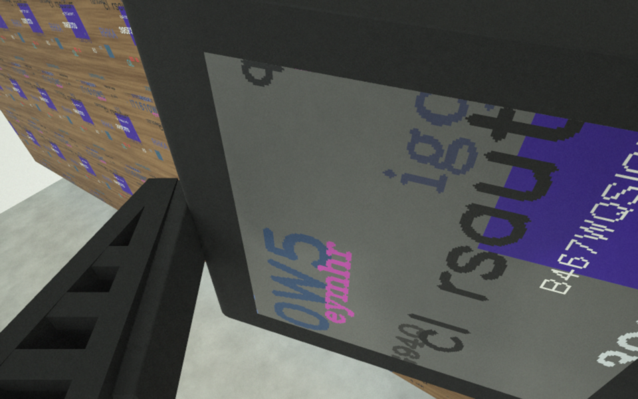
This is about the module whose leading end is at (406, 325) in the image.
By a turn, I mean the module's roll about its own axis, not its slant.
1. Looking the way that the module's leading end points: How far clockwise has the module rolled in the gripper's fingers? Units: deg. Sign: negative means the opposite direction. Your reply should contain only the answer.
19

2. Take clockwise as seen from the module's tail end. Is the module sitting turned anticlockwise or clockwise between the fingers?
clockwise

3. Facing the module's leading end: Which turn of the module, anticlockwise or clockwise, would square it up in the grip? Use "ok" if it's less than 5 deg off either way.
clockwise

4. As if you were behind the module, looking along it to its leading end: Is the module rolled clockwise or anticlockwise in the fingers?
clockwise
